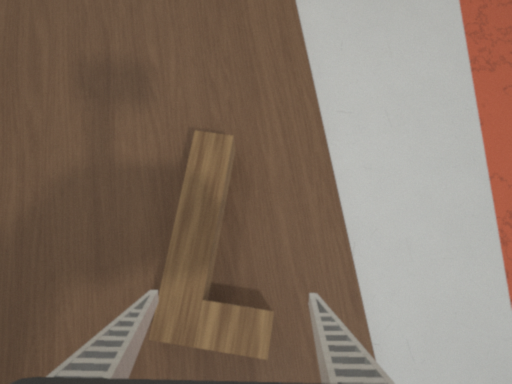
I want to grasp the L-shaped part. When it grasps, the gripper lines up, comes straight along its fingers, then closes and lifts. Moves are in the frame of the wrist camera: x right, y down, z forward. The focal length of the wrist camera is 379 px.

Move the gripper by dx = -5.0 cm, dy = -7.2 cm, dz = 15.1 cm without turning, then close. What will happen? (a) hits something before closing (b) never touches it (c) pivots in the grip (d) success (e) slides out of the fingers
a

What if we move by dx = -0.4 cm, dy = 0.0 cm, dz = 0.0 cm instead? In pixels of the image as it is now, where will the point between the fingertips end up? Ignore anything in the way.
(223, 297)

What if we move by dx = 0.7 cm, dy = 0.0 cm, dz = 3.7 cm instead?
(252, 276)

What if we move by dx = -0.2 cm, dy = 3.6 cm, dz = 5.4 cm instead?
(235, 337)

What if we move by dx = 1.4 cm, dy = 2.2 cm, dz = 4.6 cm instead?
(265, 314)

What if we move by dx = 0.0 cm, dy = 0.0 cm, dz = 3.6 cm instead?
(237, 276)

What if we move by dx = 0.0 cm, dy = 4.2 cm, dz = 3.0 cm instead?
(237, 370)

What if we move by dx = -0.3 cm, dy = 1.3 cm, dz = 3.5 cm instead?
(231, 303)
